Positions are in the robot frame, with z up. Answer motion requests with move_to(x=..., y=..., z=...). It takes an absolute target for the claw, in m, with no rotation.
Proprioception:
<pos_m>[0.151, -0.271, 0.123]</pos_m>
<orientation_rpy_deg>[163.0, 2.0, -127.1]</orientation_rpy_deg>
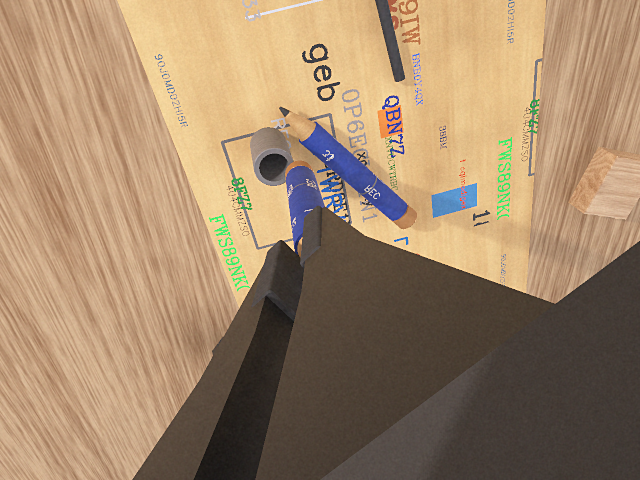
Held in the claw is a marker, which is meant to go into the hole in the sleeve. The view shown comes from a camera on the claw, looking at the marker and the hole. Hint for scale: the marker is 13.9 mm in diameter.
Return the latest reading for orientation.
[163.0, 2.0, -127.1]
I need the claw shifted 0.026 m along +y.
move_to(x=0.151, y=-0.245, z=0.123)
